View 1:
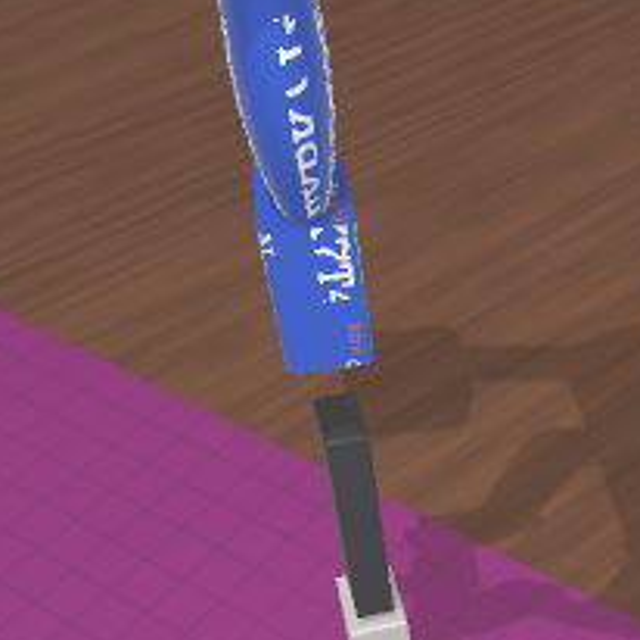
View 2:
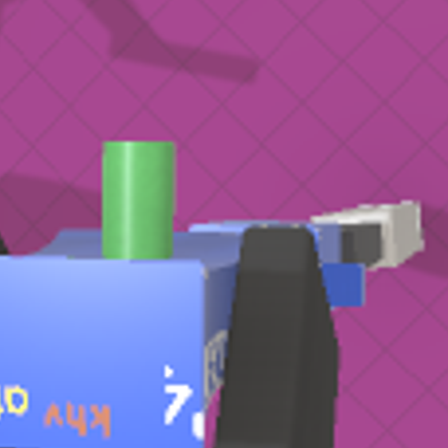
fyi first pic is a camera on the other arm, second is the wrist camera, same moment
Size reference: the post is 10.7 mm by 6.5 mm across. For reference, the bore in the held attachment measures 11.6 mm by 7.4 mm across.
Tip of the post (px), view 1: (339, 410)
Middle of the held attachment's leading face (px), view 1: (326, 334)
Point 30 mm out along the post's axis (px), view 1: (307, 220)
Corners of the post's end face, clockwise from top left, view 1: (323, 396), (345, 392), (354, 424), (332, 428)
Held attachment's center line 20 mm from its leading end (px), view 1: (302, 194)
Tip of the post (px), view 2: (316, 256)
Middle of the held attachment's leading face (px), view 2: (282, 263)
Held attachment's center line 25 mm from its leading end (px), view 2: (243, 276)
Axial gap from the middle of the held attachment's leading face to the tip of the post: 14.7 mm
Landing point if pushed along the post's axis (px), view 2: (300, 257)
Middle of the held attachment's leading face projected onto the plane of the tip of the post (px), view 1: (341, 420)

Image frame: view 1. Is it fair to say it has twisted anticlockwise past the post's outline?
No

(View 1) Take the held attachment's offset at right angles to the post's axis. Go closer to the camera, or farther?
Farther.

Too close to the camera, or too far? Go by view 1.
Too close.
